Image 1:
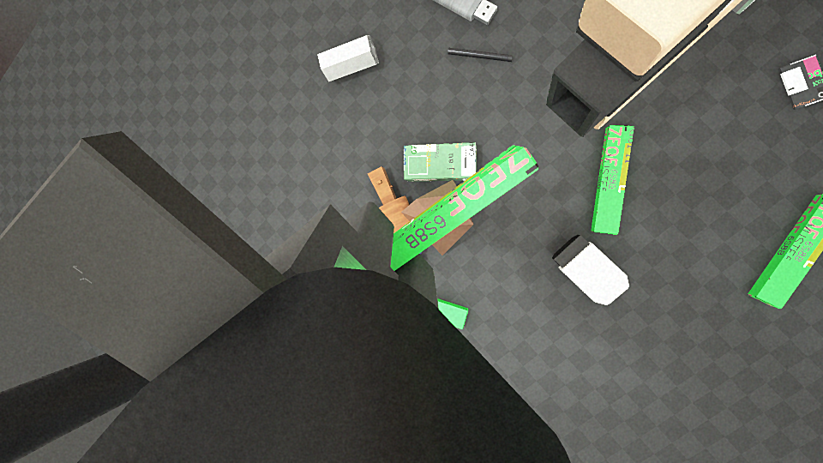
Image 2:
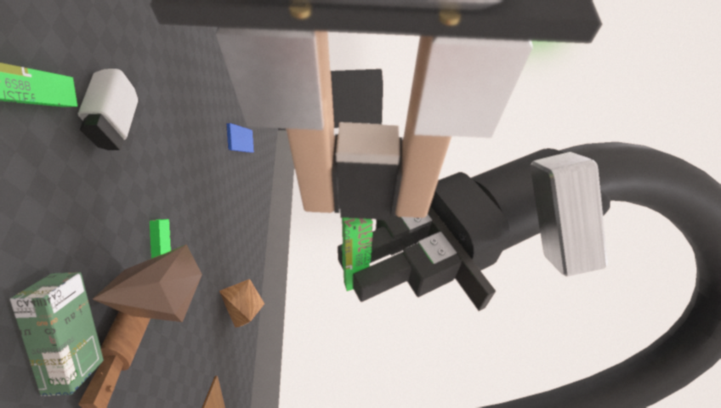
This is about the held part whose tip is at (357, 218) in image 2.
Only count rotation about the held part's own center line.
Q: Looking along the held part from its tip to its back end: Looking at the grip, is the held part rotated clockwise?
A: yes
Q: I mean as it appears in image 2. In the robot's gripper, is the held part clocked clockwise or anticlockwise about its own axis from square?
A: clockwise
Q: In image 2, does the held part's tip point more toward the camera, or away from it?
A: toward
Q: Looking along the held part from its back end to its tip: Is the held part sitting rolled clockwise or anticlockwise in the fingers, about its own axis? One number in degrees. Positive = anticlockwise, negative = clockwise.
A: 9
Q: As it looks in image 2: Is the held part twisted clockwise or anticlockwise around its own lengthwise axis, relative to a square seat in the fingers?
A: clockwise
